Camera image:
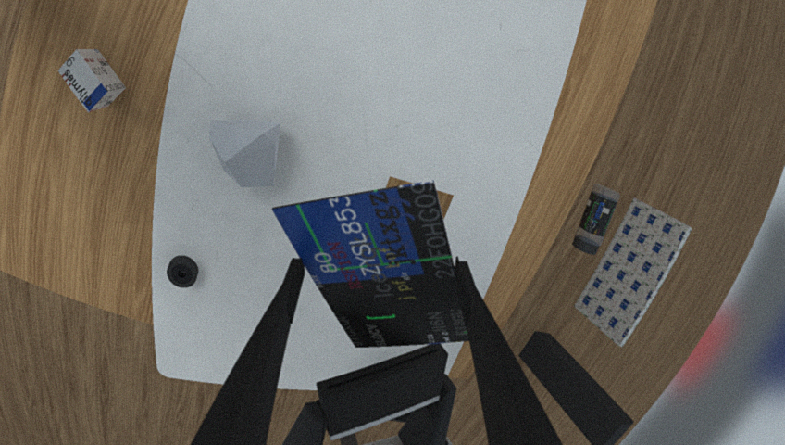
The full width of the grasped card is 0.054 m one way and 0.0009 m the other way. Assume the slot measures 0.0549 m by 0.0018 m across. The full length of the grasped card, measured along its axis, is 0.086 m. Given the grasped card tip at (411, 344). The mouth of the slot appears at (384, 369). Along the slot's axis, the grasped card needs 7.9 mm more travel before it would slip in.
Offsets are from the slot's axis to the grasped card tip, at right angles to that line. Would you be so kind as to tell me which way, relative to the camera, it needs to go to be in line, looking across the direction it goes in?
Toward the camera

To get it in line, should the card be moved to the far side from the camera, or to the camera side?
To the camera side, 9.0 mm.
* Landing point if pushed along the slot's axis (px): (410, 355)

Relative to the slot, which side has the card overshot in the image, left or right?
Right
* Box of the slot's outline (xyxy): [328, 349, 436, 388]

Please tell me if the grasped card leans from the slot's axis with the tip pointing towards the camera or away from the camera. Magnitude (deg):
Away, 10°

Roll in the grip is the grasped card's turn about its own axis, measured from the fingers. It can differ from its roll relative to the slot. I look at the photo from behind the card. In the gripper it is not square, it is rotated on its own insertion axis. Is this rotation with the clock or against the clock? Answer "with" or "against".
with

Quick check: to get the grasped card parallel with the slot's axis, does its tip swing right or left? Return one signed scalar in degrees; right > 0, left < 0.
-16

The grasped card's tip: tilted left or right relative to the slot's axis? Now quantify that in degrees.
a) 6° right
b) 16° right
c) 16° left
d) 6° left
b

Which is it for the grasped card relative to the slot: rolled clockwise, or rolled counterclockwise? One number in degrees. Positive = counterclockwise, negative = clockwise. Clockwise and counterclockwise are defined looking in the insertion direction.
-33

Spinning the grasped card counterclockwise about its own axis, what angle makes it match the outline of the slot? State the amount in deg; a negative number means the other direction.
33
